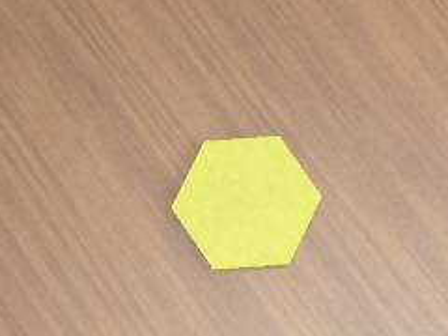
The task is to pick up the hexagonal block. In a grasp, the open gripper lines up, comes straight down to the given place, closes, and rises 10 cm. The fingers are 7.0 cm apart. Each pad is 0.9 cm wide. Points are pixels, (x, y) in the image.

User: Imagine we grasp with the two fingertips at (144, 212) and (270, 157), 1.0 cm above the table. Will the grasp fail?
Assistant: Yes.
